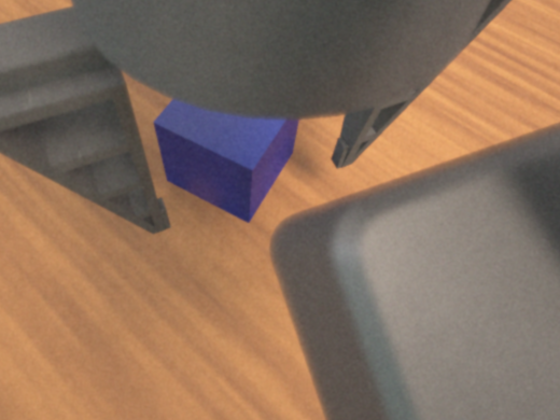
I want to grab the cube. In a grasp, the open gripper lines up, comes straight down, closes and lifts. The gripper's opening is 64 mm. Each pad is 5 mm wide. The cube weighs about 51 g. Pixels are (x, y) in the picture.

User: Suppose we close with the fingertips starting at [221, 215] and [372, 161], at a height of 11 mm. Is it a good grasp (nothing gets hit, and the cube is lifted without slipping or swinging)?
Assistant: No.
